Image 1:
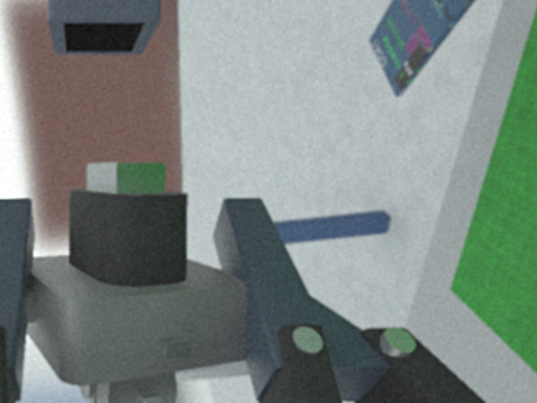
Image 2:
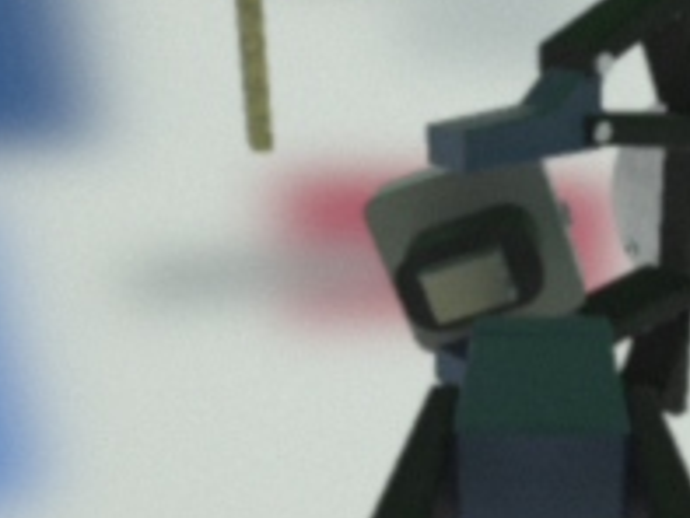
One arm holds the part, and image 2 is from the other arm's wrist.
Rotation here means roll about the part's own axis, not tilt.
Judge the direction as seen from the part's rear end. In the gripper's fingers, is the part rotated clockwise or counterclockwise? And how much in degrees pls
clockwise, 19.3 degrees

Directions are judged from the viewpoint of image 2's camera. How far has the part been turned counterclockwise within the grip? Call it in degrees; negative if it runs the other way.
19.3

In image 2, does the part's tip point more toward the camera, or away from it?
toward

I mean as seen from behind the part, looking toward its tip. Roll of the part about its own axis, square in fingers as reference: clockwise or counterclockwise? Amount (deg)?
clockwise, 19.3 degrees

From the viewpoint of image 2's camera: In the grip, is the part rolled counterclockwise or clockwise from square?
counterclockwise
